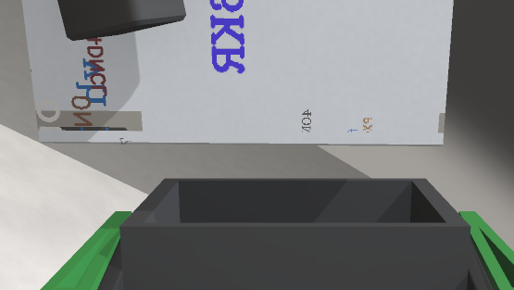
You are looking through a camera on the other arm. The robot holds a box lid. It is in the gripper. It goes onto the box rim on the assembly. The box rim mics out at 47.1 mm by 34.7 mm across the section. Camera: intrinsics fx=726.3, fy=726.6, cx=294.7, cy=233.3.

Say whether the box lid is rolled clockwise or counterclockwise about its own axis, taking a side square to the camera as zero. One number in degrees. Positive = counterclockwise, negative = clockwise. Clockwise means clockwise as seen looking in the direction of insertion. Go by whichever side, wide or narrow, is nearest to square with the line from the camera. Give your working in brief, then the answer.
Across its leading end, its midline runs from (85, 113) to (421, 115)
Square to the camera, that would run from (81, 116) to (419, 113)
So it's rolled about 5° clockwise
Answer: -5
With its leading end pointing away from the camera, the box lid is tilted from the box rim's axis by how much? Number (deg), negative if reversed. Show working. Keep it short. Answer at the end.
If it were straight, the box lid would be seen about 84° from end-on
It's seen about 79° from end-on
Its back end leans 84 - 79 = 5° closer to the camera, so its leading end points farther from the camera
Answer: 5
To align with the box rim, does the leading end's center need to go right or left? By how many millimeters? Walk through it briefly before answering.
Leading end at (252, 114), box rim at (295, 198)
Gap along the axis ≈ 12.7 mm
Pushed straight on, it lands at (253, 192)
Its miss has a component of 41.2 px left
Scale that way ≈ 6.24 px/mm
Offset = 41.2 / 6.24 = 6.6 mm
Answer: right, 6.6 mm
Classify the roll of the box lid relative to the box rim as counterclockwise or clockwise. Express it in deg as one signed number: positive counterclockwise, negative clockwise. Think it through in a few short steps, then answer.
Across its leading end, its midline runs from (85, 113) to (421, 115)
Matched to the box rim, that would run from (84, 114) to (421, 114)
So it's rolled about 2° clockwise
Answer: -2
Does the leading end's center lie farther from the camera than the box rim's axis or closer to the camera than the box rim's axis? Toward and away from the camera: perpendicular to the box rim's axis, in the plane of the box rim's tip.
farther
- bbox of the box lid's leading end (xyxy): [39, 92, 442, 146]
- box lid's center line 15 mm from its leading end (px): (250, 16)
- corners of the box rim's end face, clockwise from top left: (164, 178), (425, 178), (470, 226), (119, 226)
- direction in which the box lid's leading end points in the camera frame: [0.00, 0.94, 0.35]
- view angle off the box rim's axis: 78°
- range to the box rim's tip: 11.4 cm
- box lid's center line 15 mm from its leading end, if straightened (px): (251, 16)
